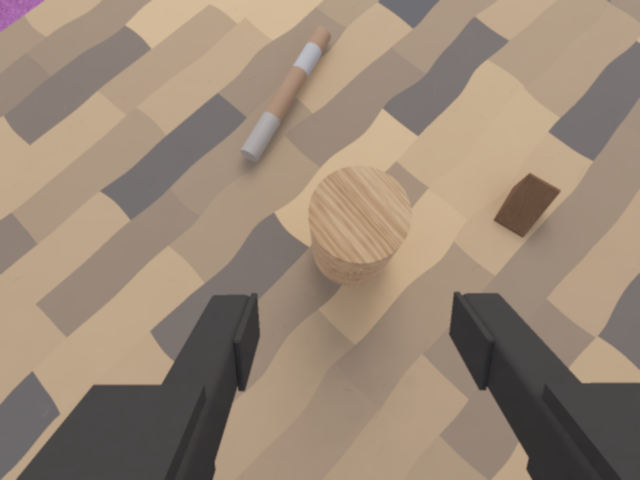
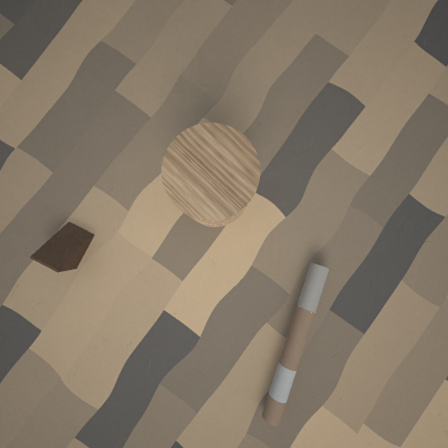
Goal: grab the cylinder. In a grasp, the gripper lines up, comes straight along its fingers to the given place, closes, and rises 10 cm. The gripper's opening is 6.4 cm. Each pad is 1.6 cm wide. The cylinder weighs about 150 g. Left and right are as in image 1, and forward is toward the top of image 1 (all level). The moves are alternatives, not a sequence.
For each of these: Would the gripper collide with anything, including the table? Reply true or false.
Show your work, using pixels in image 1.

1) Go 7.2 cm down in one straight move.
Path of the gripper's tip: [354, 313] to [344, 326]
Height above the table: 17.3 cm to 10.0 cm
Nothing is in the way.
Answer: false

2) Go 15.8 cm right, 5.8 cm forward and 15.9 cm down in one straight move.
Path of the gripper's tip: [354, 313] to [544, 255]
Height above the table: 17.3 cm to 1.3 cm
Nothing is in the way.
Answer: false
